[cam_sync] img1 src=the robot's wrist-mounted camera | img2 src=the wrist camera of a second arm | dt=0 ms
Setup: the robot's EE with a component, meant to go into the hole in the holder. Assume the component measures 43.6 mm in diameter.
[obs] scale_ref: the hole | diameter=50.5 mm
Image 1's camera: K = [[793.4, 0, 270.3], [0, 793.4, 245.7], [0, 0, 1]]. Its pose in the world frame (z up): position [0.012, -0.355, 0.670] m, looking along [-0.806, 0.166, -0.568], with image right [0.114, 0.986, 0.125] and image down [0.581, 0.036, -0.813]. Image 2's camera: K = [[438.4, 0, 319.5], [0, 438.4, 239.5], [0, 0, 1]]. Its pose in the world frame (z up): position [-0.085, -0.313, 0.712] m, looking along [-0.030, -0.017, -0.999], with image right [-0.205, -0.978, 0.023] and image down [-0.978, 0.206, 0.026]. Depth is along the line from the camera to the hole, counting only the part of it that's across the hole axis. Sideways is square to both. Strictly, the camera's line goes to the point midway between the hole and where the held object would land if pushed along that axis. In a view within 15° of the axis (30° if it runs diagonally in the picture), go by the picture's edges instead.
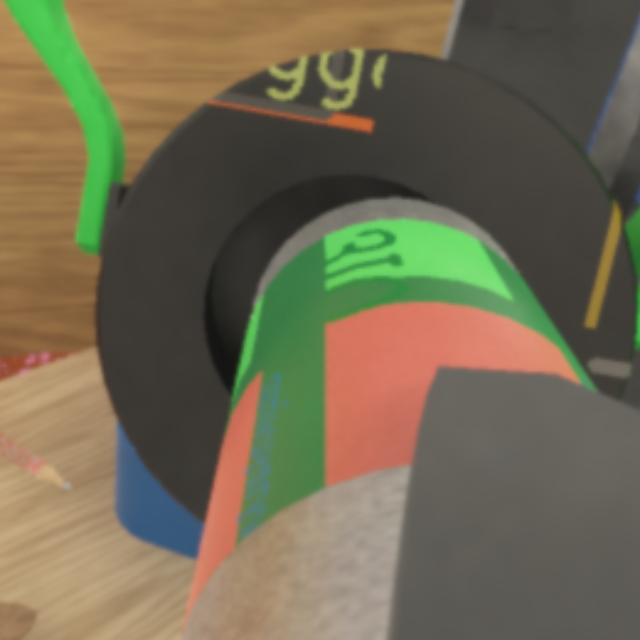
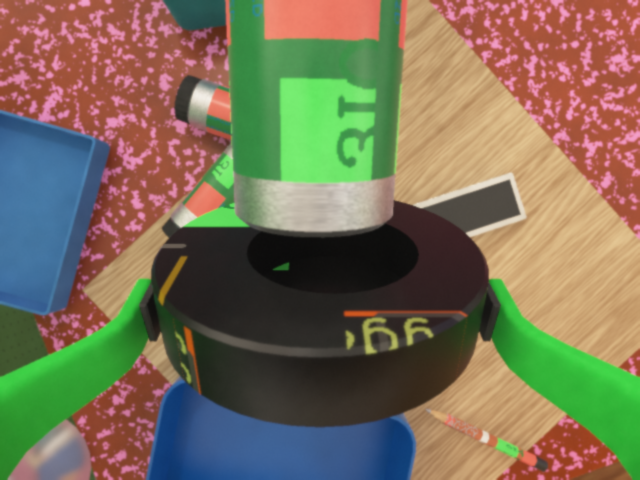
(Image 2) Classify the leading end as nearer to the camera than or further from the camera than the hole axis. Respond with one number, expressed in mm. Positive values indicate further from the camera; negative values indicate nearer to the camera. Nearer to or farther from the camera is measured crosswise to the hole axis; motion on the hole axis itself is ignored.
-2.7
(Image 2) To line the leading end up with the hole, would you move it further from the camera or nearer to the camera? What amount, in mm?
Further, 2.7 mm
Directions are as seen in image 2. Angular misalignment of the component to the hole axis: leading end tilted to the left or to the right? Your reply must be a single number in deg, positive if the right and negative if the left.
-1
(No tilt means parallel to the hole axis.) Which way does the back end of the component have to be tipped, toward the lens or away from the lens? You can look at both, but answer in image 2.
Toward the lens
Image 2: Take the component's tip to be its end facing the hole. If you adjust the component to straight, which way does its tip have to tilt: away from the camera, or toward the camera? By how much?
Away from the camera, 9 degrees
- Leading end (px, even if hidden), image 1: (386, 325)
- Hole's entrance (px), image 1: (346, 317)
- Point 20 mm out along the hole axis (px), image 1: (355, 351)
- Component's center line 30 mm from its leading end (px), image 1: (404, 422)
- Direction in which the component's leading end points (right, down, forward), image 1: [0.06, -0.32, 0.95]
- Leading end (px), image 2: (313, 216)
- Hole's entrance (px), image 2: (332, 247)
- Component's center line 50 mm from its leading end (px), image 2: (316, 20)
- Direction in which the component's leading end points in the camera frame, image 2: [-0.02, 0.95, 0.30]
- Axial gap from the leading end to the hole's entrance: 10.9 mm
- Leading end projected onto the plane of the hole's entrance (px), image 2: (314, 251)
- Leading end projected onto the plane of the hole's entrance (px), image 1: (379, 308)
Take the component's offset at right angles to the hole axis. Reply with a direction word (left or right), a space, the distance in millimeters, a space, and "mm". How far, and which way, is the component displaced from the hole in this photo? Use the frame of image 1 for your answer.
right 6.0 mm
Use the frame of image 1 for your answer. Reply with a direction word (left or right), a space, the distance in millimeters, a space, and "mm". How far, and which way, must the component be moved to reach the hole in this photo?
left 6.0 mm
